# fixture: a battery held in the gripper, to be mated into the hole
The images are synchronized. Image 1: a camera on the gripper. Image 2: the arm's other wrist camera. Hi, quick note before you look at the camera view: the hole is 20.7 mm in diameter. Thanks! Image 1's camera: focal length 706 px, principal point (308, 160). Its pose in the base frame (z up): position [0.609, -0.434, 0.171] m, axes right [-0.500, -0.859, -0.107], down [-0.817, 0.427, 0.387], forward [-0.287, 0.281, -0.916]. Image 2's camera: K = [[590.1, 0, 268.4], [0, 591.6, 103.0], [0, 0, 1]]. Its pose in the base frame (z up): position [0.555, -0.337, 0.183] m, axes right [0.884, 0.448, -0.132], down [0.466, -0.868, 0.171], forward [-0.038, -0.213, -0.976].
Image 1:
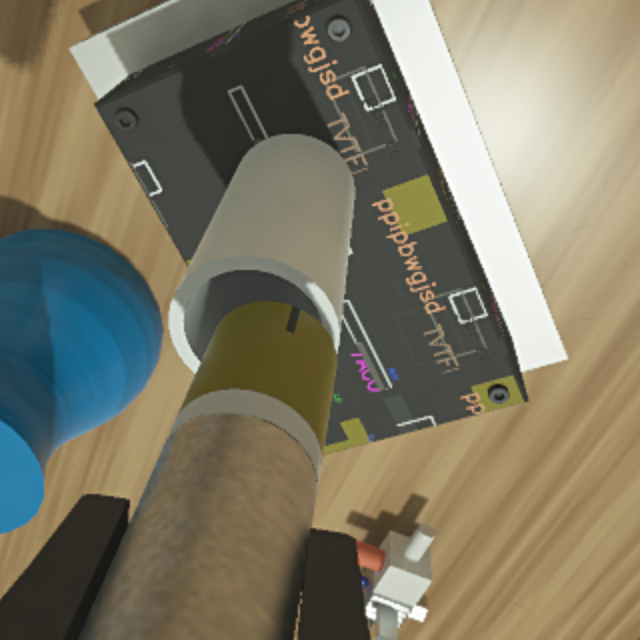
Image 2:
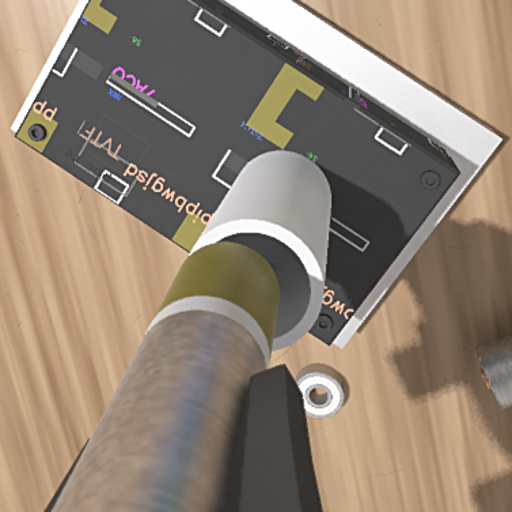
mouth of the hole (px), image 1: (253, 331)
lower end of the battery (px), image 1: (273, 354)
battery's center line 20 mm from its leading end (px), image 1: (243, 459)
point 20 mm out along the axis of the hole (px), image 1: (223, 433)
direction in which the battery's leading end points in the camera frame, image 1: [0.14, -0.36, 0.92]
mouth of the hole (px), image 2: (252, 287)
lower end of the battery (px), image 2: (227, 290)
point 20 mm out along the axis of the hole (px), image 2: (230, 353)
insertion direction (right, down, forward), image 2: [0.13, -0.17, 0.98]
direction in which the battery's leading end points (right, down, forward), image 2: [0.09, -0.18, 0.98]
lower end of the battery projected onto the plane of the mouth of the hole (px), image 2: (229, 285)
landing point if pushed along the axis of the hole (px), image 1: (276, 345)

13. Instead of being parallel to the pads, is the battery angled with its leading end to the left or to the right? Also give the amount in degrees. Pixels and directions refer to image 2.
2 degrees left

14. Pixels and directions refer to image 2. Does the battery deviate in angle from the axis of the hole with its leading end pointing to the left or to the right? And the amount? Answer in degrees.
2 degrees left

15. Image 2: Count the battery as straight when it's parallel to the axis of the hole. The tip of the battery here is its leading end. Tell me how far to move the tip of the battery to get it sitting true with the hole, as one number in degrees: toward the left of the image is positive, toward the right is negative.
-2°

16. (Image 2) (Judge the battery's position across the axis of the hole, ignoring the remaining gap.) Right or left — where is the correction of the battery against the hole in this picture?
Right

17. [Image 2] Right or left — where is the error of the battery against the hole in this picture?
Left

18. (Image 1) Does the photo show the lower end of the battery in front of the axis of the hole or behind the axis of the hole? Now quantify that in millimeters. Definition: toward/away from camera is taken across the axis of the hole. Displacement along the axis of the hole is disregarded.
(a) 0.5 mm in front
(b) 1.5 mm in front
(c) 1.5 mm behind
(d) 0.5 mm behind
c

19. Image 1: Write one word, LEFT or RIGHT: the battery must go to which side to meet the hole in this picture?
LEFT

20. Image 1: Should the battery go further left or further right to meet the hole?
left
